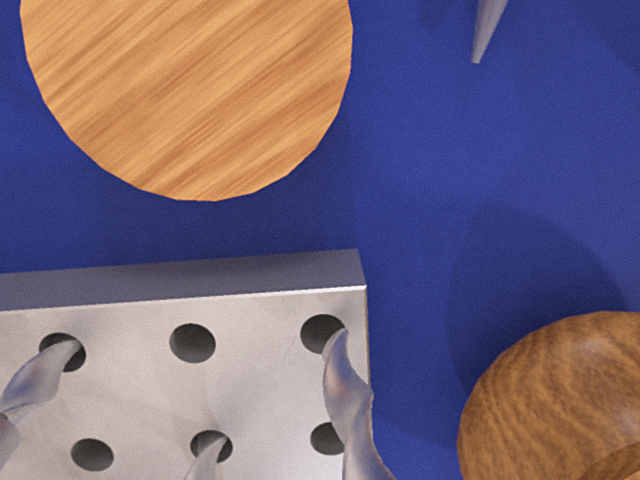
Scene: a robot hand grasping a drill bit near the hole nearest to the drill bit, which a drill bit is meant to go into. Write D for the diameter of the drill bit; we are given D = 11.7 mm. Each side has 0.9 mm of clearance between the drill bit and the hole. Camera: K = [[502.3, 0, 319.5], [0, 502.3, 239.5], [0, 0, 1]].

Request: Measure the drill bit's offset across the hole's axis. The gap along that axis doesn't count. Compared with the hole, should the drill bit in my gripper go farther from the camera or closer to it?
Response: It should go farther from the camera.
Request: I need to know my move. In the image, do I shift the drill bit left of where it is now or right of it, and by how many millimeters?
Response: Left of it, 3.2 mm
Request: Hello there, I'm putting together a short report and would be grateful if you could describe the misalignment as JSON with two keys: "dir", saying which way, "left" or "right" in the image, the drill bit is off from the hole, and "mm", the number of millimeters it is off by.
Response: {"dir": "right", "mm": 3.2}
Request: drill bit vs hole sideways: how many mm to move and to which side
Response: 3.2 mm, left
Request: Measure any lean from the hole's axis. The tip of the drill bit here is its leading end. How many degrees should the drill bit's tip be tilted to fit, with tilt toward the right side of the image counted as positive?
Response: 6°
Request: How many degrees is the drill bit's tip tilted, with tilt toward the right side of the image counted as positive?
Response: -6°
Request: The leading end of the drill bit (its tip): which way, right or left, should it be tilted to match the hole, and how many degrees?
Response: Right, 6°
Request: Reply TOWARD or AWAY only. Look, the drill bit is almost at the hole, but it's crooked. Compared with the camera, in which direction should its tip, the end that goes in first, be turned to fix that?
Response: AWAY
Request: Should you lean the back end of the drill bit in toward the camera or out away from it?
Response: toward
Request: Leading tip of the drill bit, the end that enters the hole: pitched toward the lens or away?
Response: Toward the lens
